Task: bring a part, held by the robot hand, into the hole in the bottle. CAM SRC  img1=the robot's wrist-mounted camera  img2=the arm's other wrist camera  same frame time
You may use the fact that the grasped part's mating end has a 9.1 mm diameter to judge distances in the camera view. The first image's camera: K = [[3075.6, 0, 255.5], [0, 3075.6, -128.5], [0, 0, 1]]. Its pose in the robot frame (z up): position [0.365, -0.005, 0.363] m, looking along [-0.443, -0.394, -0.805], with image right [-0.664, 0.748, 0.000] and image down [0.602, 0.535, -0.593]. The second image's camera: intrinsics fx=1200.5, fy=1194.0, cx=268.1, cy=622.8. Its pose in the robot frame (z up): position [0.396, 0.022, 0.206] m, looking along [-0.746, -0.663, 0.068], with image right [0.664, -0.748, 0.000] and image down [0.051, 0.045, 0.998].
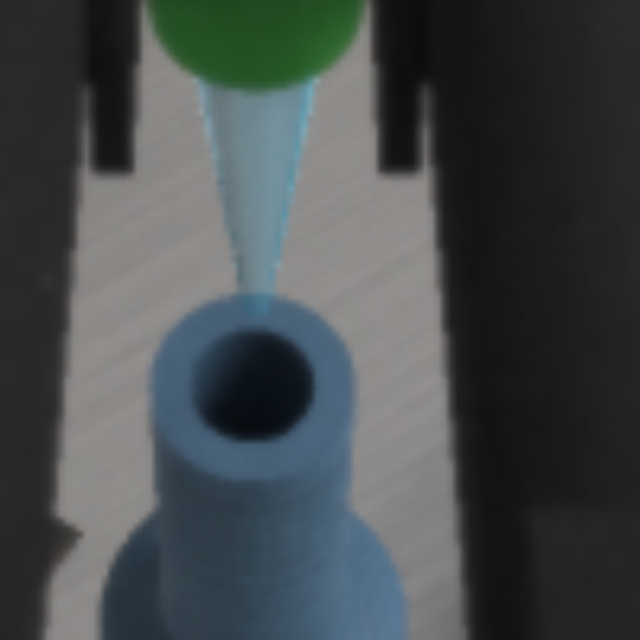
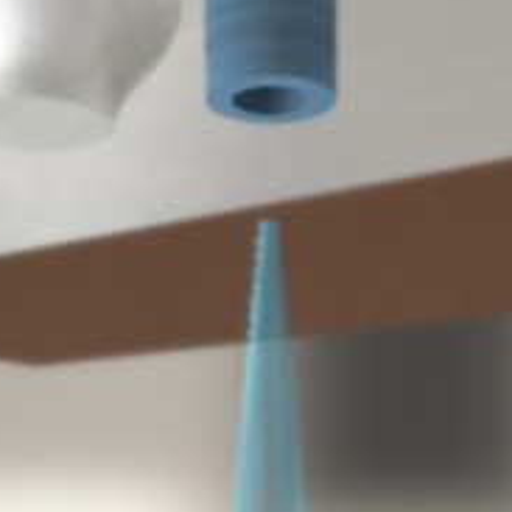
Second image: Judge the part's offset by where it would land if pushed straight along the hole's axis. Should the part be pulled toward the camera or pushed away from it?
pushed
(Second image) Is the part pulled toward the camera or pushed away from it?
pulled
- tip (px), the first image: (255, 305)
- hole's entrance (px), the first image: (252, 385)
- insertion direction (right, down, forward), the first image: [0.00, 0.59, 0.81]
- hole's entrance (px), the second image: (270, 101)
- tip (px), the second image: (268, 222)
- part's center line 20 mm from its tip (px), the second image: (268, 390)
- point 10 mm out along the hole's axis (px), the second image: (270, 186)
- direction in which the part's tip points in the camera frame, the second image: [0.00, -1.00, -0.07]
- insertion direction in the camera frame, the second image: [0.00, -1.00, -0.07]
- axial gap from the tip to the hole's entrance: 0.0146 m
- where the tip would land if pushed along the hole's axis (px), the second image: (268, 97)
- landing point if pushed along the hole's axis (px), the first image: (255, 397)
